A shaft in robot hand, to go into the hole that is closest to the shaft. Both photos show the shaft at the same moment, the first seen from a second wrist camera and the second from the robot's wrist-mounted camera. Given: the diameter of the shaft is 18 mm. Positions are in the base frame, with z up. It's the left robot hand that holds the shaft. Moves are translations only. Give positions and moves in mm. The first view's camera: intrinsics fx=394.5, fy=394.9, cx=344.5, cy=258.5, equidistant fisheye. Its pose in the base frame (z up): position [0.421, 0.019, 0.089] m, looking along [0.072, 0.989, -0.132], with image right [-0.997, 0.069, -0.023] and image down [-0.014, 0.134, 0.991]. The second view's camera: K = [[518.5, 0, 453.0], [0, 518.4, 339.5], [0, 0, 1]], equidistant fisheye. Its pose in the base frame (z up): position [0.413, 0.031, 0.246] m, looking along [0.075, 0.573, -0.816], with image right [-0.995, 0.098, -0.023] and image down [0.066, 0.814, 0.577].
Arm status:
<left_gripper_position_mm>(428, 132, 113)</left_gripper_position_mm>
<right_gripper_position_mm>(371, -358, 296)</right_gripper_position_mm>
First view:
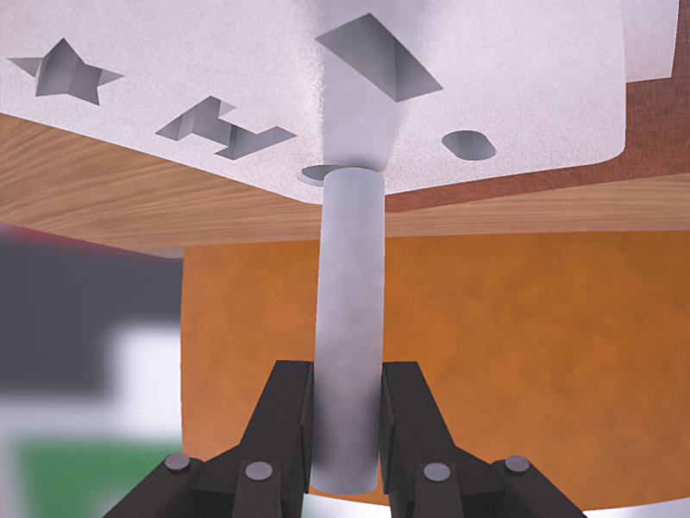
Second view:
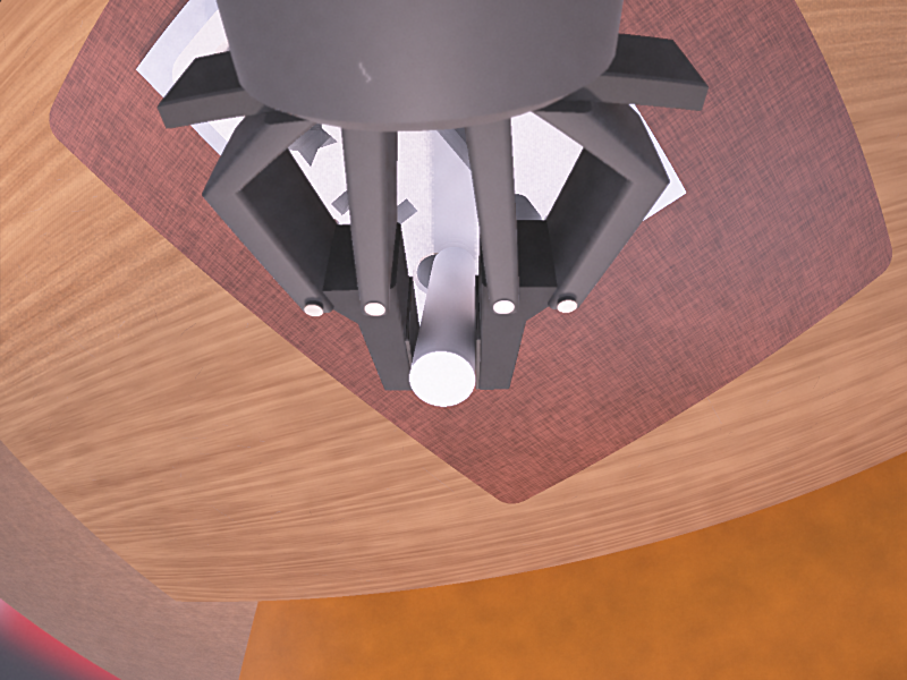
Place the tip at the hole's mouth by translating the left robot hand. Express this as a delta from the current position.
(8, 5, -3)
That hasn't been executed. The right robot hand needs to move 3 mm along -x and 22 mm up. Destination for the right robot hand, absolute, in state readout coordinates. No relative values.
(368, -358, 318)
